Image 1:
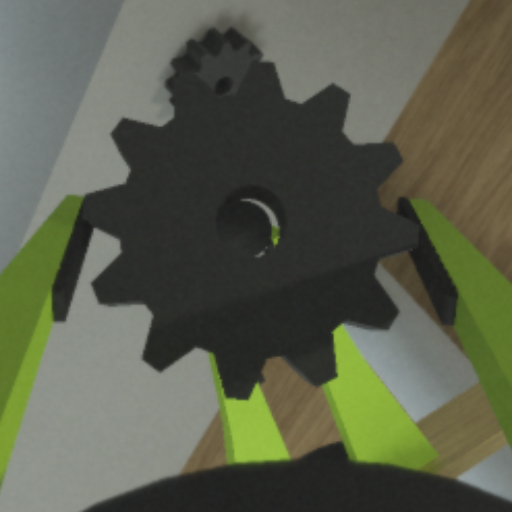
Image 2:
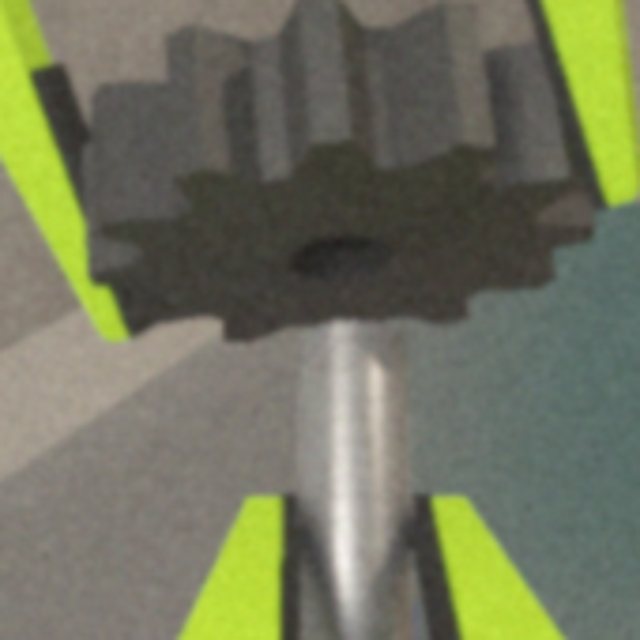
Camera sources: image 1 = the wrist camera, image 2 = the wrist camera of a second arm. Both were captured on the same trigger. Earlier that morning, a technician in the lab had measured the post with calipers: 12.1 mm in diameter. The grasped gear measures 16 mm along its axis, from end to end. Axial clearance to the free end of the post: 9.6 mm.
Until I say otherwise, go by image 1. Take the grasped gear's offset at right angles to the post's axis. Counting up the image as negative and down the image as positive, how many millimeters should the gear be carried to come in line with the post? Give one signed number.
-2.4 mm
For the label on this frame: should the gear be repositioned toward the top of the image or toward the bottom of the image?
Top
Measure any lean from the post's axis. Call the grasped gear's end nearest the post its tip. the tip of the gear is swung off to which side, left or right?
right
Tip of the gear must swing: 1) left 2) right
1
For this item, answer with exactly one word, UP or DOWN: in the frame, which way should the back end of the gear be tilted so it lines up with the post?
UP
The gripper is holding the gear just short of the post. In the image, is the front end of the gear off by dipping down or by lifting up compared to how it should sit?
up
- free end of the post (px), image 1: [242, 229]
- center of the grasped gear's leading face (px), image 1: [246, 231]
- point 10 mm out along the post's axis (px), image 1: [246, 218]
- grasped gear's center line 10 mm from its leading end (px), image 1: [249, 224]
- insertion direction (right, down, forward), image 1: [-0.06, 0.36, 0.93]
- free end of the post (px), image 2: [351, 342]
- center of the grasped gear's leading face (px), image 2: [340, 257]
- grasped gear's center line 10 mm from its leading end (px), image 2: [333, 179]
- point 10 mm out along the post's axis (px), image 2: [349, 262]
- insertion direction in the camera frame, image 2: [0.00, 0.91, -0.42]
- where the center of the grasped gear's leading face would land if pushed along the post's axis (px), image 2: [341, 335]
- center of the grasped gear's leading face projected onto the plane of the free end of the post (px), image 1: [242, 240]
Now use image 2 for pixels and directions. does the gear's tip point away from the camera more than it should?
yes
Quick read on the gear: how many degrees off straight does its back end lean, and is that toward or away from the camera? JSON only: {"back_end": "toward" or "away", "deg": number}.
{"back_end": "toward", "deg": 3}
